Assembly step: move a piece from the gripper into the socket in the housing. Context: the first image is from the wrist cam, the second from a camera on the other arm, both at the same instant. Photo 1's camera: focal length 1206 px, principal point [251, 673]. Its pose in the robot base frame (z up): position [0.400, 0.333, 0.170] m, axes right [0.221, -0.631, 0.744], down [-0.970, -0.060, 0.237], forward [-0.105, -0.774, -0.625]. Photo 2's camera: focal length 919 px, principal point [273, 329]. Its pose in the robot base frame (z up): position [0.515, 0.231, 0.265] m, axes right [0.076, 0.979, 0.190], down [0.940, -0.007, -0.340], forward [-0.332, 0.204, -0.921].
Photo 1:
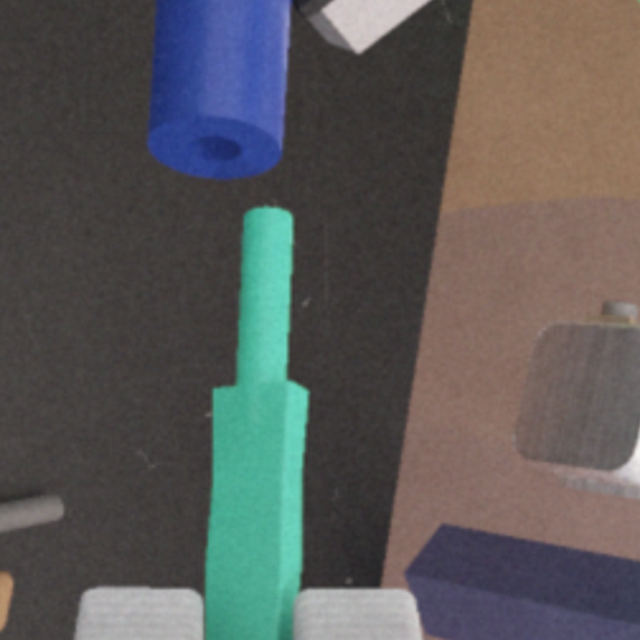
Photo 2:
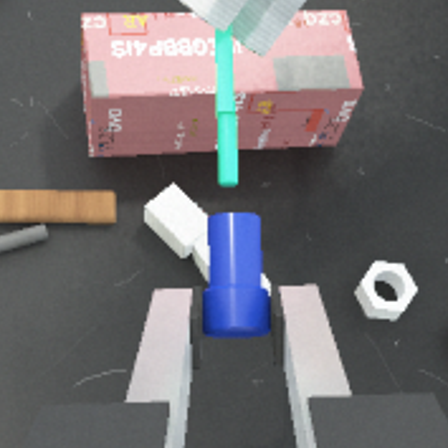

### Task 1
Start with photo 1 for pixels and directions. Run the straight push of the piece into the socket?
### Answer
No. Move the piece 4.6 mm to the left and 1.9 mm away from the viewer. Then guide it straight in.
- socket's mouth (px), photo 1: [214, 149]
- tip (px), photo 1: [268, 217]
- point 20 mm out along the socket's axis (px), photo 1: [200, 393]
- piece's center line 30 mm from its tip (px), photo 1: [251, 592]
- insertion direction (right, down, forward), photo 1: [0.06, -1.00, 0.03]
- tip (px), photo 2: [228, 183]
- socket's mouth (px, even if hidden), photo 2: [233, 219]
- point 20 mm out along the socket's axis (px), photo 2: [231, 125]
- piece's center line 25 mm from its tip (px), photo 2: [224, 64]
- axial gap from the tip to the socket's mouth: 6.1 mm
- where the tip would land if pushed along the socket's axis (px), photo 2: [229, 213]
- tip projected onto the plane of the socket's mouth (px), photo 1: [272, 142]
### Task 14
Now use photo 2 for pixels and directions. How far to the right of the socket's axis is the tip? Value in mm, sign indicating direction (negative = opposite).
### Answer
-0.8
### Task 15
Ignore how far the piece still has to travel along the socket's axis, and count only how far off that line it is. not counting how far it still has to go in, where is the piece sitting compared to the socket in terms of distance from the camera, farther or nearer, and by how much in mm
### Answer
nearer, 4.9 mm
